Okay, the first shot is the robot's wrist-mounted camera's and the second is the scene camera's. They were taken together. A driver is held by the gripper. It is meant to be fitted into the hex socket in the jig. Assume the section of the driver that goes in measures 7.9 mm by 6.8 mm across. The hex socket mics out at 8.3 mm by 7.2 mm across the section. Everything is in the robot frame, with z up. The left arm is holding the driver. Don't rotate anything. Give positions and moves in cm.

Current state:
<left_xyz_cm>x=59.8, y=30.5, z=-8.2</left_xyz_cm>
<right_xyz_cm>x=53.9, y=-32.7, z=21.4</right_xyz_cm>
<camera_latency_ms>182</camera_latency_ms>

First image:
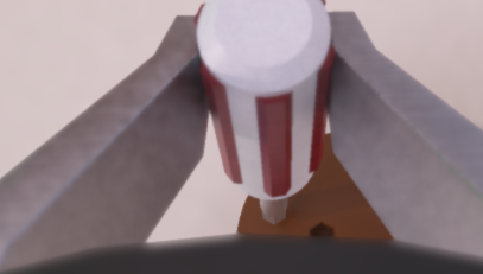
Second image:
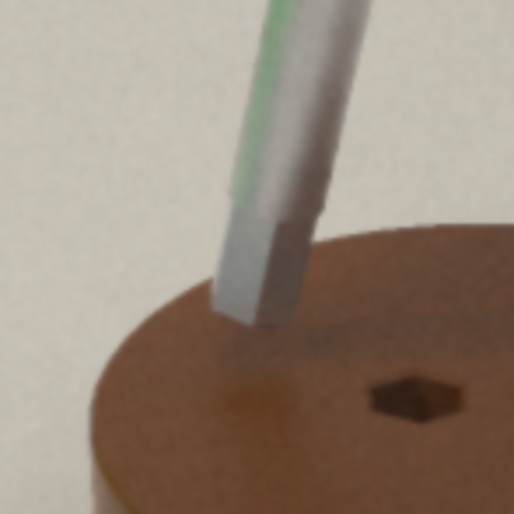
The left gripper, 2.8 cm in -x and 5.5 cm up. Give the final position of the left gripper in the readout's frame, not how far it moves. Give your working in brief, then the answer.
Now at x=59.8, y=30.5, z=-8.2
Move by x=-2.8, y=0.0, z=5.5
x: 59.8 - 2.8 = 57.0
y: 30.5 + 0.0 = 30.5
z: -8.2 + 5.5 = -2.7
=> x=57.0, y=30.5, z=-2.7
